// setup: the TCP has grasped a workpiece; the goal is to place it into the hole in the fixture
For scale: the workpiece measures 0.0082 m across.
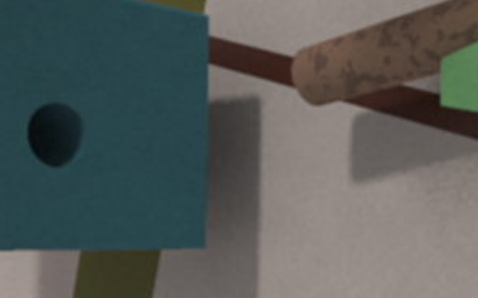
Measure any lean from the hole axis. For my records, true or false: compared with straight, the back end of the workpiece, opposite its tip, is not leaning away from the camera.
False
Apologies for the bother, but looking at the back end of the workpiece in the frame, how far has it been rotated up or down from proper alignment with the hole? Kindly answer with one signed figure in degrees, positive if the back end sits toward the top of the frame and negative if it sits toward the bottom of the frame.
+7°
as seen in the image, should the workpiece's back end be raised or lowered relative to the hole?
it should be lowered.
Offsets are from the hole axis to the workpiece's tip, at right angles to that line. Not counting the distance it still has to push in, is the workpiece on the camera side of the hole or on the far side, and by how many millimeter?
On the far side, 27.5 mm.
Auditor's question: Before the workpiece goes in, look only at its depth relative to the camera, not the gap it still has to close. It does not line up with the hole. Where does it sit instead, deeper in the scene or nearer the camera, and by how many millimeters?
Deeper in the scene, 27.5 mm
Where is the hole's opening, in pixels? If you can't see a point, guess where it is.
x=57, y=135
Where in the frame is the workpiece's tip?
x=313, y=76
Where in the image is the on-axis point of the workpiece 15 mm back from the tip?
x=398, y=51
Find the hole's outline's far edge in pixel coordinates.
x=86, y=131
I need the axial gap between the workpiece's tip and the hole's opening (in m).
0.0198
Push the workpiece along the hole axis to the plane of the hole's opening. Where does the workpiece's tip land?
x=219, y=88
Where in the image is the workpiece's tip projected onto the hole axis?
x=149, y=127
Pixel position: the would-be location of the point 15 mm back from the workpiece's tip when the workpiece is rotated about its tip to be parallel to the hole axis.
x=397, y=66
